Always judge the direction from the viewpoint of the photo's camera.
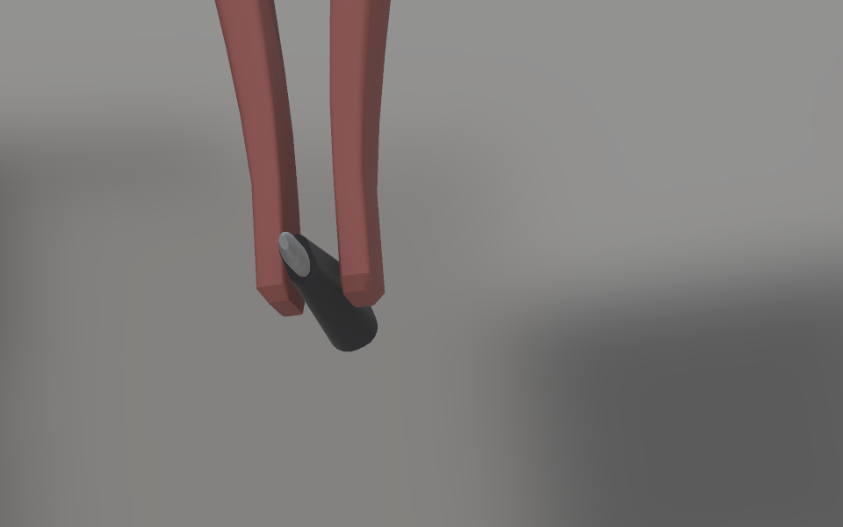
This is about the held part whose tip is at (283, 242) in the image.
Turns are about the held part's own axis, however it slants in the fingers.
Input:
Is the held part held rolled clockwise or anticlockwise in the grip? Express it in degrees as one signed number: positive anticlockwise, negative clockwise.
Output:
18
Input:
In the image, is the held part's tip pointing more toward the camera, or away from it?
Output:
toward
